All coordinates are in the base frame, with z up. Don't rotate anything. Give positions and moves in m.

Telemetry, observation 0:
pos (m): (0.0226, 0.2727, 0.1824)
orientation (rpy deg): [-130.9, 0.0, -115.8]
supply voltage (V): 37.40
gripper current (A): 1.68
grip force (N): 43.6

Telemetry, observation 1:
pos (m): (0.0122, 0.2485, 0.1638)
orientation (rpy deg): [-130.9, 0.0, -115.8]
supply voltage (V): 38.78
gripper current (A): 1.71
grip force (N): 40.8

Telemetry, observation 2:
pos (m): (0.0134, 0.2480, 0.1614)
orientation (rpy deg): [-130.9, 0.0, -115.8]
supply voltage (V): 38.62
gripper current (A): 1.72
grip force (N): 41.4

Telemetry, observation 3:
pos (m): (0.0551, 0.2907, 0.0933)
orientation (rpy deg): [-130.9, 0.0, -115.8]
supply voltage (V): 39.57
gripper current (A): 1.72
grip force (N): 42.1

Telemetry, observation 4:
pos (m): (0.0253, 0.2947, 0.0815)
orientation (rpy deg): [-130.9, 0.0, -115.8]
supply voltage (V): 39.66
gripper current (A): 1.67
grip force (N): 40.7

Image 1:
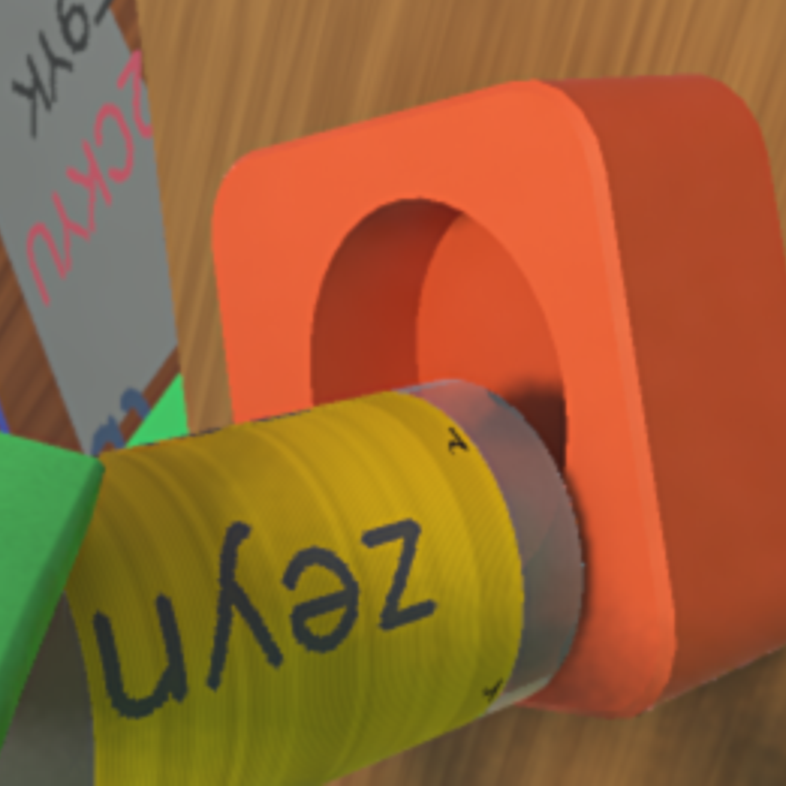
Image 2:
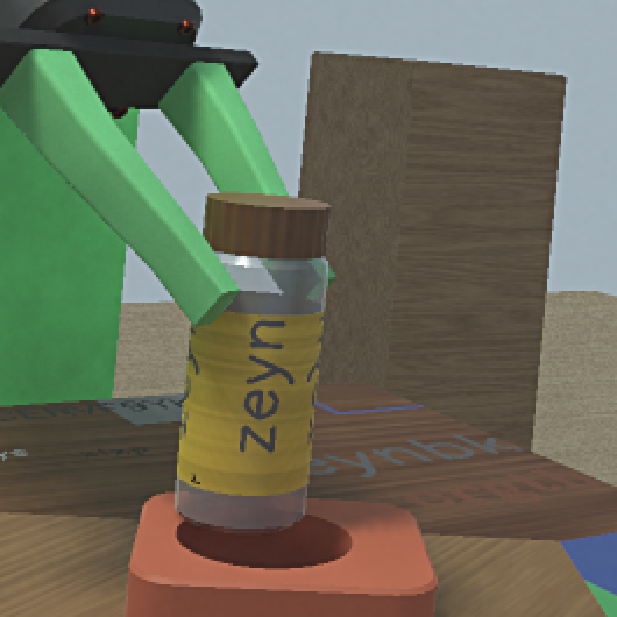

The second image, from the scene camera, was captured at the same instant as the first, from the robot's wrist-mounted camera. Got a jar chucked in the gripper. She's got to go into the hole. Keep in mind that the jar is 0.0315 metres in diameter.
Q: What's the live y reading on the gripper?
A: 0.2947
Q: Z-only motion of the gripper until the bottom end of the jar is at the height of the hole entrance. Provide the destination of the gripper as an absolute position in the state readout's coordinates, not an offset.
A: (0.0253, 0.2947, 0.0813)
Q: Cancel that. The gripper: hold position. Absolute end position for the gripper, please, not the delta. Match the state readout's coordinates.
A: (0.0253, 0.2947, 0.0815)
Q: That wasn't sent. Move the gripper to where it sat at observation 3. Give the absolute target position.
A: (0.0551, 0.2907, 0.0933)
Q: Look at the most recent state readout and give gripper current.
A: 1.67 A
